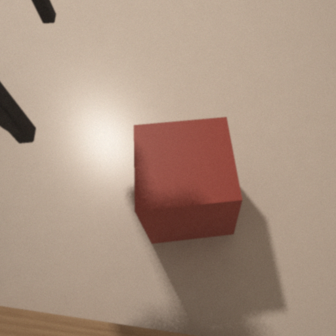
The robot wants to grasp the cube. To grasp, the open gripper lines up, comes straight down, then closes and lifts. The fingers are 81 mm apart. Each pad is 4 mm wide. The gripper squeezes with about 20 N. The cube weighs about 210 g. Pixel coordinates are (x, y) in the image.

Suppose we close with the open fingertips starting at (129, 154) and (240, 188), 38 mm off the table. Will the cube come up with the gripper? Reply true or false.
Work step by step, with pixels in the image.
Way in: clear.
The fingers overlap it by 23 mm from their tips.
Width at the pads: 69 mm
Once gripped, the pads press on it about 25° from head-on.
Weight: about 210 g
Center of mass: (187, 183), 5 mm horizontally from the middle of where it's gripped
The pads can hold that.
Answer: true
